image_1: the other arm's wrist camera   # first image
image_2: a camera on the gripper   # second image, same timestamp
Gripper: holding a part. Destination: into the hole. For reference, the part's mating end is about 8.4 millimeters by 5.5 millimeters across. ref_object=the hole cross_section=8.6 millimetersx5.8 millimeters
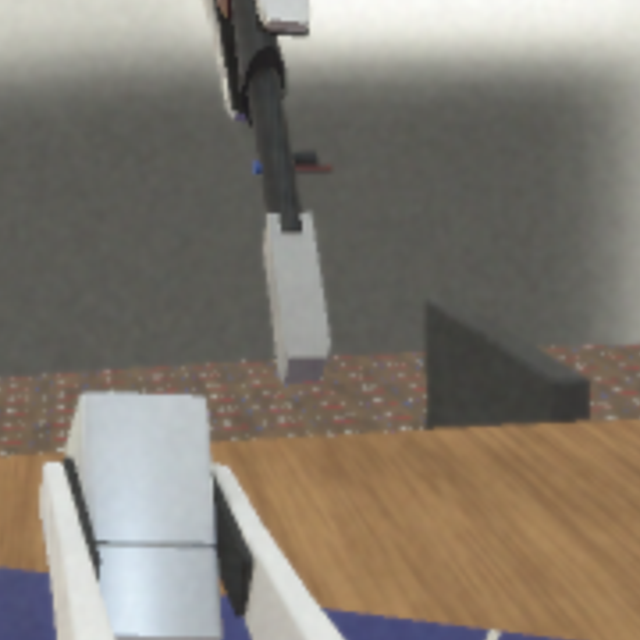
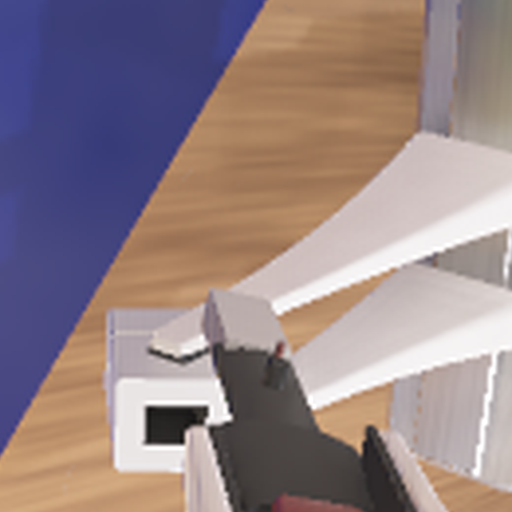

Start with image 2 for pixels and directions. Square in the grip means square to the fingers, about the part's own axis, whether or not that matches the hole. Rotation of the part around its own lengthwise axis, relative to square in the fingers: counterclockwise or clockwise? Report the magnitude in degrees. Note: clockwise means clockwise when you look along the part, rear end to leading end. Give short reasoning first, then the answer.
Across its leading end, its midline runs from (209,303) to (258,313)
Square in the fingers, that would run from (208,307) to (258,309)
So it's rolled about 10° clockwise
Answer: clockwise, 10°

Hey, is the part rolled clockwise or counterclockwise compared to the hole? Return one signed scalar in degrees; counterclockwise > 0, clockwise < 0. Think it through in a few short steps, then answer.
Across its leading end, its midline runs from (209,303) to (258,313)
Matched to the hole, that would run from (208,307) to (258,309)
So it's rolled about 10° clockwise
Answer: -10

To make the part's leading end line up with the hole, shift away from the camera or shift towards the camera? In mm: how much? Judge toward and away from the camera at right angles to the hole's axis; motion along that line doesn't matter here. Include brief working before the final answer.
Image 2: leading end at (233,308), hole at (175,425)
Image 1: leading end at (305,370), hole at (132,425)
Let g be the gap along the axis, d the offset away from image 2's camera, and s the offset to the right in image 2
s ≈ 12.5 mm
In image 2 it looks -14.2 mm out along the axis: 0.44 g + 0.89 d - 0.06 s = -14.2
In image 1 it looks 5.7 mm out along the axis: 0.91 g + 0.19 d + 0.36 s = 5.7
Solving: g = 5.0 mm, d = -17.6 mm
Answer: away, 17.6 mm
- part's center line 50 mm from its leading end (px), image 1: (257,52)
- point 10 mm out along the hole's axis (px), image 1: (128,352)
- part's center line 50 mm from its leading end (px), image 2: (294,478)
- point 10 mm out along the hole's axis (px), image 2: (181,456)
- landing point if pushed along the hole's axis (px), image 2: (229,295)
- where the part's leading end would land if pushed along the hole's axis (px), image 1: (309,408)
